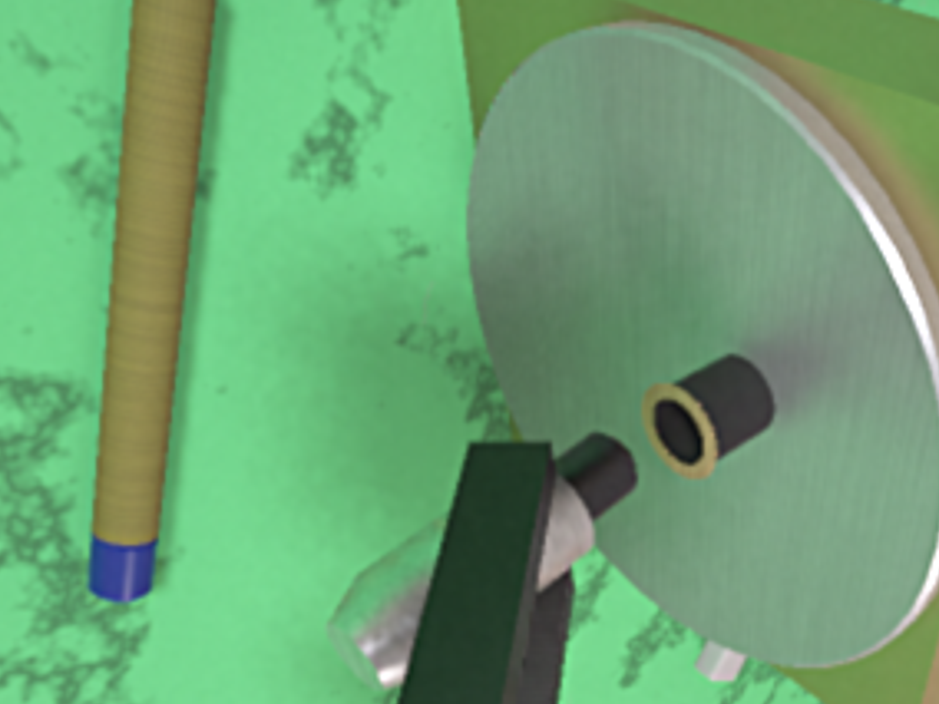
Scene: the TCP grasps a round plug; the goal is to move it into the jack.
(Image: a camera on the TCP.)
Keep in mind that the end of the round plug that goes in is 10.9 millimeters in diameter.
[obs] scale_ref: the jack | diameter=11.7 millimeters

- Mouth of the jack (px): (678,432)
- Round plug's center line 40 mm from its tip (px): (410,615)
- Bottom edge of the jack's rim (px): (696,464)
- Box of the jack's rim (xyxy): [652, 397, 704, 465]
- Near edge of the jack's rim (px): (697,421)
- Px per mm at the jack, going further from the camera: 3.7
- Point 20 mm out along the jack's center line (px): (581,488)
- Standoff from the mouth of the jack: 11.0 mm
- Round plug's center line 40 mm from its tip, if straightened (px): (391,588)
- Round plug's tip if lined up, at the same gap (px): (627,462)
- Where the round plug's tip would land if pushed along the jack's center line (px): (669,427)
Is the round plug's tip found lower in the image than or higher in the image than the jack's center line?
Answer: Higher
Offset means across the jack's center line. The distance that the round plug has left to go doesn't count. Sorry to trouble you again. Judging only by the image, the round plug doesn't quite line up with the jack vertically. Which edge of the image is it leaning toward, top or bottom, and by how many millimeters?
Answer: Top, 1.3 mm
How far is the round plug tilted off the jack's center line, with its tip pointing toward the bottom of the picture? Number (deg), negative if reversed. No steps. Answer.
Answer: -6
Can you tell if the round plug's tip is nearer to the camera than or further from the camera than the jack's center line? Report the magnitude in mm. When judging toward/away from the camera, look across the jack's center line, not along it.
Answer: Further, 1.5 mm
